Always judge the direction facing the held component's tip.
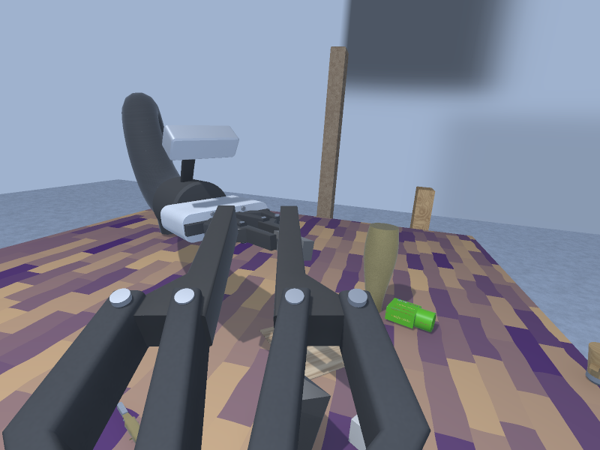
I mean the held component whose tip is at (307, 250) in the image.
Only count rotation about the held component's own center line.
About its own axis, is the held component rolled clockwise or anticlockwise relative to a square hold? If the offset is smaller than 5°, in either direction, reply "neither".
clockwise
